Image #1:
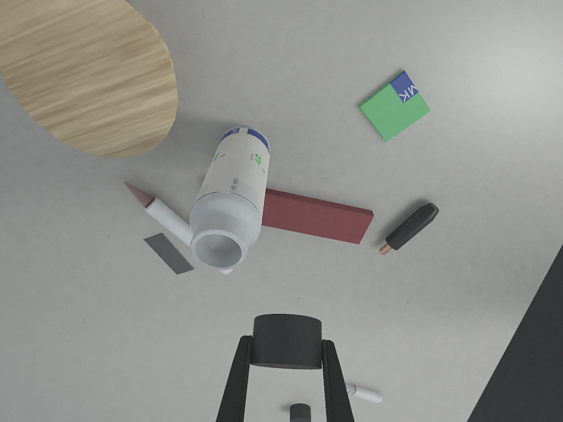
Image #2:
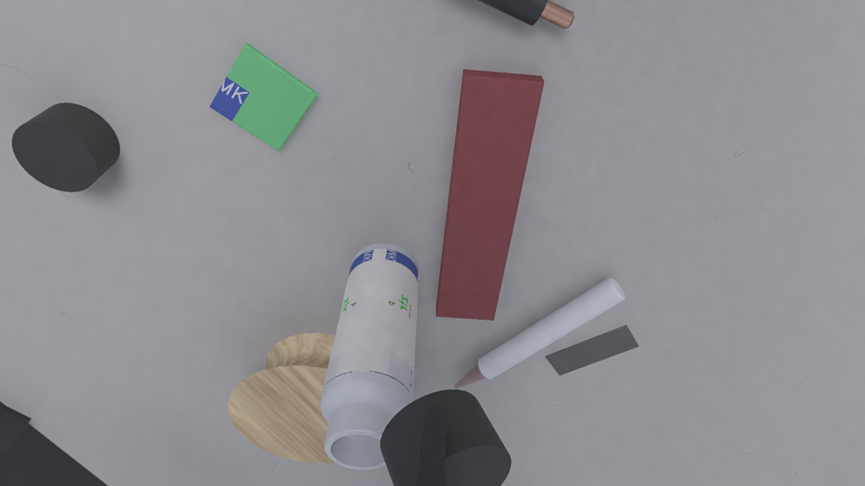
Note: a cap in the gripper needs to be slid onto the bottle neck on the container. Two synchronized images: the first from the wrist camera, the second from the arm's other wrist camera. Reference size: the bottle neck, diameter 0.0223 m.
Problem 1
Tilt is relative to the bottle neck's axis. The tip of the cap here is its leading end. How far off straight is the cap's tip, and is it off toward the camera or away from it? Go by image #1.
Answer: 23°, toward the camera
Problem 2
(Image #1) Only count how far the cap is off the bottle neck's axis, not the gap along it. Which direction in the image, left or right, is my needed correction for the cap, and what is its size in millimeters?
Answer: Left, 30.9 mm
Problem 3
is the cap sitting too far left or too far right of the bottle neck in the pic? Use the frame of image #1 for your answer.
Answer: too far right
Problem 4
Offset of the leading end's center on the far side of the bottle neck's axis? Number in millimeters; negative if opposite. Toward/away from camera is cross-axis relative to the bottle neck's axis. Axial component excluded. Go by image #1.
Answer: 23.0
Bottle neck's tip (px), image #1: (218, 251)
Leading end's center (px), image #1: (287, 320)
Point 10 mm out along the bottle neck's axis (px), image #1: (213, 271)
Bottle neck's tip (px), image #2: (359, 451)
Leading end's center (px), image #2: (431, 427)
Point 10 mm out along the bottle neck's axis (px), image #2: (355, 482)
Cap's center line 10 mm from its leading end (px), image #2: (446, 460)
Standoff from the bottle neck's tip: 12.0 mm
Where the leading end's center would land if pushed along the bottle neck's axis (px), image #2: (431, 388)
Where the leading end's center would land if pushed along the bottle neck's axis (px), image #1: (288, 296)
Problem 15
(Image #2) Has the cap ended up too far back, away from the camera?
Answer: No
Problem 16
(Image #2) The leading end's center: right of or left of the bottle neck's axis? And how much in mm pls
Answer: 19.3 mm right
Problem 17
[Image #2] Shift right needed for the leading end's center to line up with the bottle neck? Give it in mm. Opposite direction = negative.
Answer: -19.3
